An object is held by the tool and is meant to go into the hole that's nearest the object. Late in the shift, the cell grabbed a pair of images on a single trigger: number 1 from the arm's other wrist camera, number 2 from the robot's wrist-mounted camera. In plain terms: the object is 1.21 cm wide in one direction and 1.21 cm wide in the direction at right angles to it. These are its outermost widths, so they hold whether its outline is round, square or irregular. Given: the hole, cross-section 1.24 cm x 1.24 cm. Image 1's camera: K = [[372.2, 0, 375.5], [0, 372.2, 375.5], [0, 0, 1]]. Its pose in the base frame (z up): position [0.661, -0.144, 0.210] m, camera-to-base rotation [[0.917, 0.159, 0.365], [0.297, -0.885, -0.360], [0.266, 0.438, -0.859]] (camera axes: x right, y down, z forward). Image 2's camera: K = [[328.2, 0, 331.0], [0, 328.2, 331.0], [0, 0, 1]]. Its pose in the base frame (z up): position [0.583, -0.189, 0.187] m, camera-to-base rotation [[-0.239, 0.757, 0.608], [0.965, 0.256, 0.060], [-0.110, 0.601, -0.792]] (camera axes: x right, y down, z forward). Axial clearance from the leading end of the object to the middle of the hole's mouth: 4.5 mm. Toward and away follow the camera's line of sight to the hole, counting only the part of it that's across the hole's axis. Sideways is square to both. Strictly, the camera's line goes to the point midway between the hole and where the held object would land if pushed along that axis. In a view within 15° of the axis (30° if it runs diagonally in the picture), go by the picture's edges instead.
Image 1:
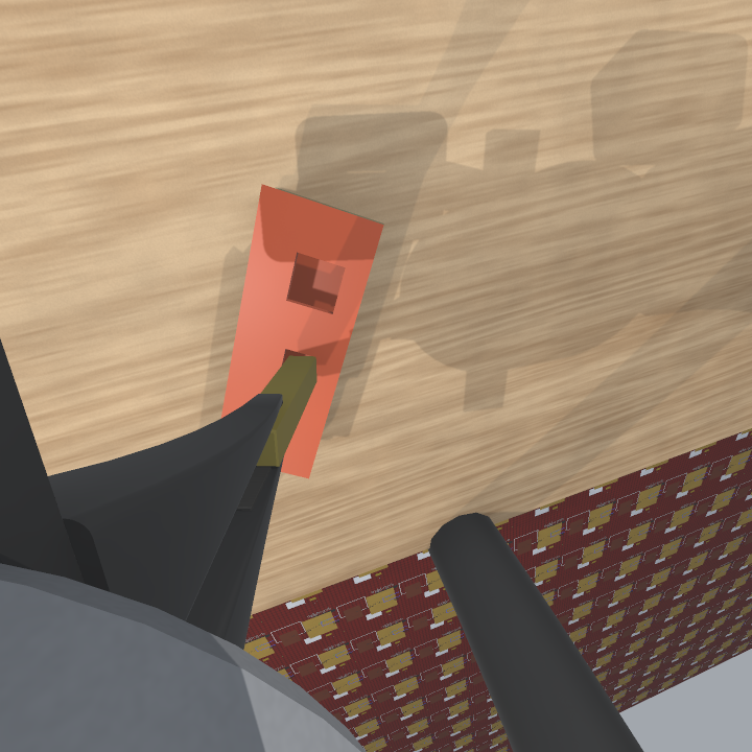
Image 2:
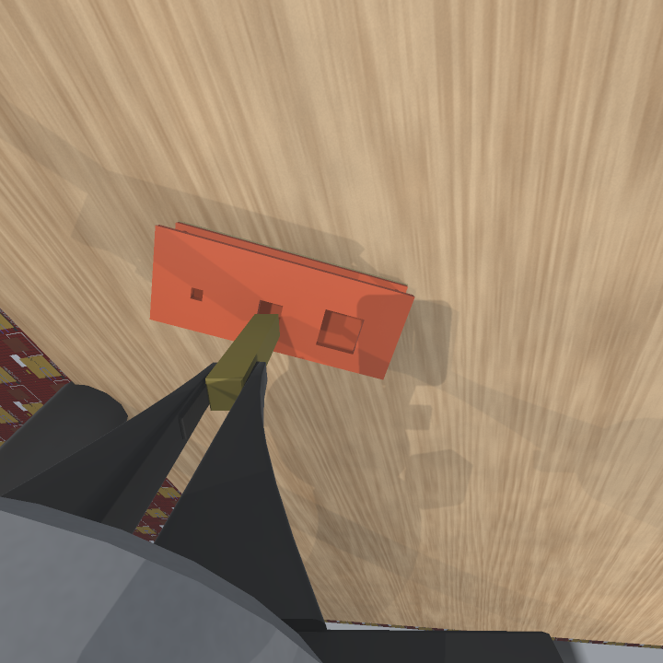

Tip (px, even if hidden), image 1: (303, 368)
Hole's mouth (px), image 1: (295, 364)
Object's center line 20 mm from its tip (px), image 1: (294, 384)
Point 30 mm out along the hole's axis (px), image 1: (281, 391)
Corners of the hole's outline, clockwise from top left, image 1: (285, 348), (311, 356), (305, 379), (280, 372)
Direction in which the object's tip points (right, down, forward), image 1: [0.01, -0.35, 0.94]
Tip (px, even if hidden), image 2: (267, 324)
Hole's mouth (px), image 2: (269, 313)
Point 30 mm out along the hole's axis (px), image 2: (254, 335)
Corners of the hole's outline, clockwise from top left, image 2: (259, 299), (283, 306), (278, 327), (255, 321)
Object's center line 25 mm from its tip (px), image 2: (256, 343)
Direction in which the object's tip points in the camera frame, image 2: [0.01, -0.35, 0.94]
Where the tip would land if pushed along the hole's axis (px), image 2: (269, 321)
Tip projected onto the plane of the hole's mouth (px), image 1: (305, 364)

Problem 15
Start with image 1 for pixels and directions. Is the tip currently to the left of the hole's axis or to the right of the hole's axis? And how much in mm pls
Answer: Right, 4 mm

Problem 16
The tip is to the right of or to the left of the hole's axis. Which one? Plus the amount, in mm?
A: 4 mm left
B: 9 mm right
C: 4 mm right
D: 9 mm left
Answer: C

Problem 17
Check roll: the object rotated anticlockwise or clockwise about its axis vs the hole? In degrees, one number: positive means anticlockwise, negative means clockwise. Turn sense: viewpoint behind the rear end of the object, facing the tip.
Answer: 16

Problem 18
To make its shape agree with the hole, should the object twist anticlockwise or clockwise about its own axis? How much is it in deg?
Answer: Clockwise, 16 degrees

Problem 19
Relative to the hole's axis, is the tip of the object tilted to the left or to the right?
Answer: Right

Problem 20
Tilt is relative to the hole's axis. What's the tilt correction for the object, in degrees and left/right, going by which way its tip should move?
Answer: 2° left
